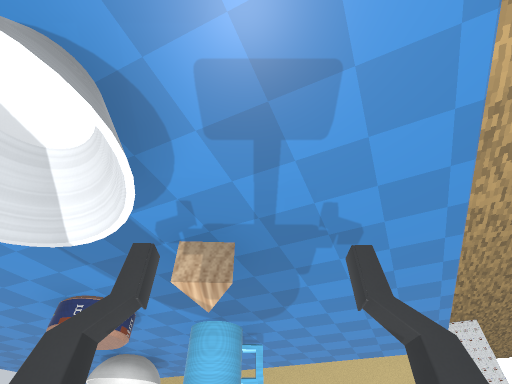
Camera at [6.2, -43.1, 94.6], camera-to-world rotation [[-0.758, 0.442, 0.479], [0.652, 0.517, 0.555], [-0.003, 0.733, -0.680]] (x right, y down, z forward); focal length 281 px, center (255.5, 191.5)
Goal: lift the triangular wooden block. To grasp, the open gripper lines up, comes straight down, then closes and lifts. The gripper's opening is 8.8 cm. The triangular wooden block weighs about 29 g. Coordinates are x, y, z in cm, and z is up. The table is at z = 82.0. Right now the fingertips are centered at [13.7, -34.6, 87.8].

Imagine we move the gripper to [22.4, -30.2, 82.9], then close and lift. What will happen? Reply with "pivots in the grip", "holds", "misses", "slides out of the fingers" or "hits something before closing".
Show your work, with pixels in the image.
Open fingertips: [154, 255] and [262, 256]
Their height above the table: 0.9 cm
Way in: clear.
The fingers overlap it by 2.6 cm from their tips.
Width at the pads: 4.2 cm
Once gripped, the pads press on it about 20° from head-on.
Weight: about 29 g
Center of mass: [206, 273], 1.2 cm horizontally from the middle of where it's gripped
The pads can hold that.
Answer: holds
